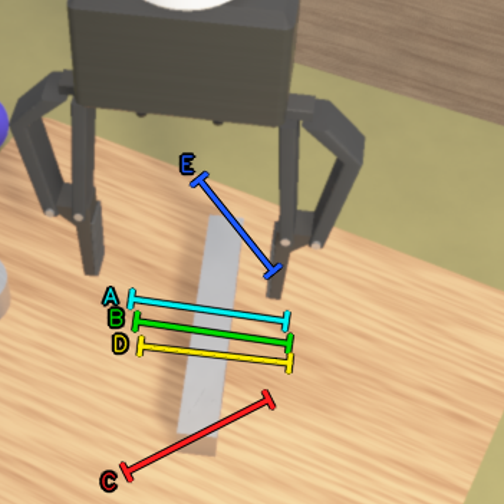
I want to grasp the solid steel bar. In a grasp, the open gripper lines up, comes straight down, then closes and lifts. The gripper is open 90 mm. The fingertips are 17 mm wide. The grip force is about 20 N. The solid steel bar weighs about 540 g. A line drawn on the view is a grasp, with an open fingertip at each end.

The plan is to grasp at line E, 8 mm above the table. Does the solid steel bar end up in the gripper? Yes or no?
No
